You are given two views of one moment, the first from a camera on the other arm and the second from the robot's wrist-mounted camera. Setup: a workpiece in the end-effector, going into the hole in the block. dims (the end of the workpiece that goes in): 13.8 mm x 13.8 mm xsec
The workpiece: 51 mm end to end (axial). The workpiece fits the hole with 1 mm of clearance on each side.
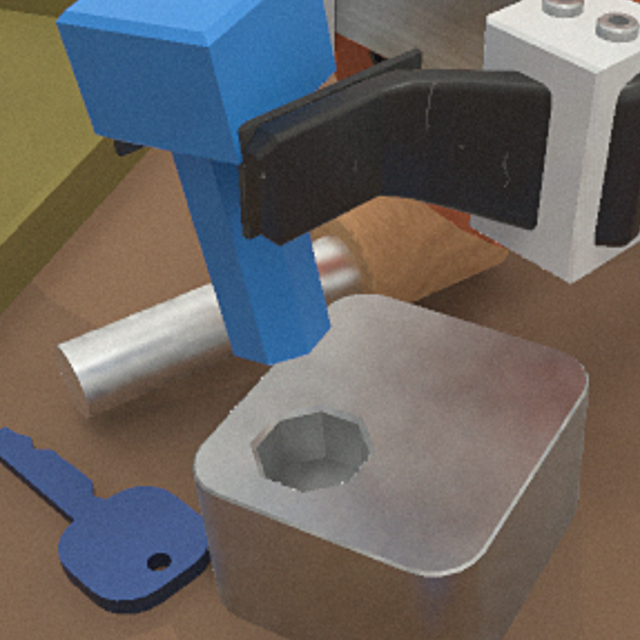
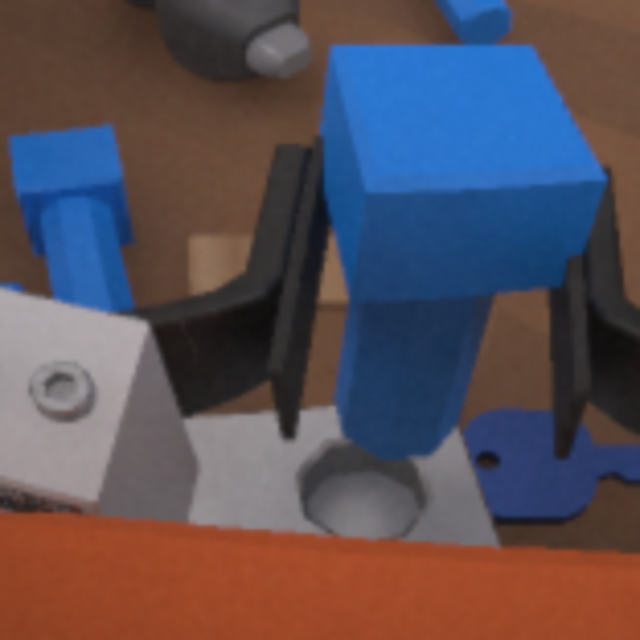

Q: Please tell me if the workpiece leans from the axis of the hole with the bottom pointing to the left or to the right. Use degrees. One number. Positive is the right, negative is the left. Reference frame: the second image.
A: -4.2
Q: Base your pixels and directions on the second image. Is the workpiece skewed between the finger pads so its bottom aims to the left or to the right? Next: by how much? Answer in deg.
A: 5.8° left
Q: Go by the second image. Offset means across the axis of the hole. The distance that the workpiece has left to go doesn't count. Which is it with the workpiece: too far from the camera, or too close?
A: Too far from the camera, 1 mm.
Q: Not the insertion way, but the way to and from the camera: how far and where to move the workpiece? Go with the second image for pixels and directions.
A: 1 mm closer to the camera
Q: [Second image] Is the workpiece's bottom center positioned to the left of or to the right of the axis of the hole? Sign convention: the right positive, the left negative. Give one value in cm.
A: 0.3
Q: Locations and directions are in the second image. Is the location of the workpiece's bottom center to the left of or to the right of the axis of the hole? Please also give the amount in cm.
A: 0.3 cm right
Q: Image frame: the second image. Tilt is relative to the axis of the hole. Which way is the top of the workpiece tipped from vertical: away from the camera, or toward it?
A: away
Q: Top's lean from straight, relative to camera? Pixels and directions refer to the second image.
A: 4.6° away from the camera.
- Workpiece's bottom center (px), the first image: [280, 334]
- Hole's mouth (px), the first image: [312, 446]
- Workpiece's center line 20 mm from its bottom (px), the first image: [247, 214]
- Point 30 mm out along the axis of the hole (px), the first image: [294, 285]
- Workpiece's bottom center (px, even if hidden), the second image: [394, 417]
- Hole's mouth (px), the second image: [363, 487]
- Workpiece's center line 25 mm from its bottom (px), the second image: [422, 291]
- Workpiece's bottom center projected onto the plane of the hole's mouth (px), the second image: [389, 484]
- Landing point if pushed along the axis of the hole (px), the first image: [293, 439]
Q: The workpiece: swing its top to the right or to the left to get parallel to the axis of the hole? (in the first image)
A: Right
